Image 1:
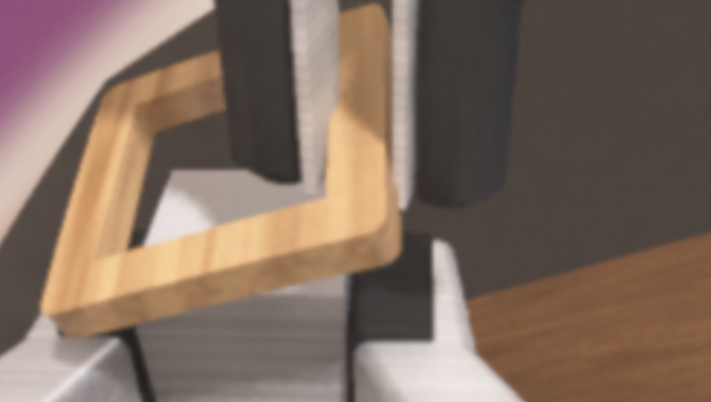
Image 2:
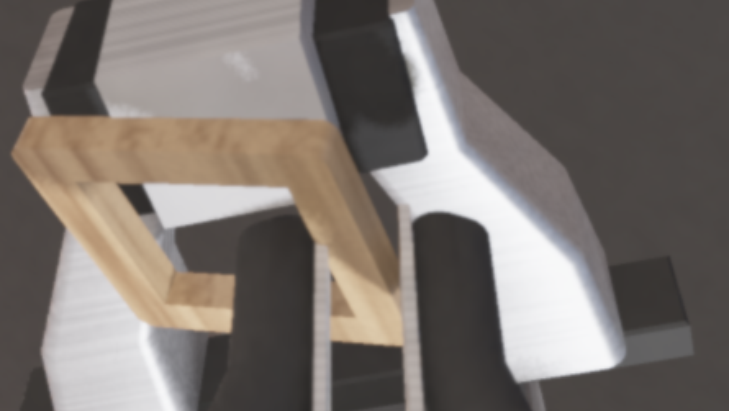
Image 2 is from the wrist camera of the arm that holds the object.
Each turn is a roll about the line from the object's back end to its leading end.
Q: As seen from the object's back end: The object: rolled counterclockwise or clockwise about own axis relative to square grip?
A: Counterclockwise
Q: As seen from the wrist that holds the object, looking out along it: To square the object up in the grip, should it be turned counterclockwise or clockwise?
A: Clockwise
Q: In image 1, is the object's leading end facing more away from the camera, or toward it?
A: Away
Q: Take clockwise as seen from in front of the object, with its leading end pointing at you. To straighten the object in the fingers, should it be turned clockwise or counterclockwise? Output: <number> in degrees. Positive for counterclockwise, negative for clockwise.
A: 16
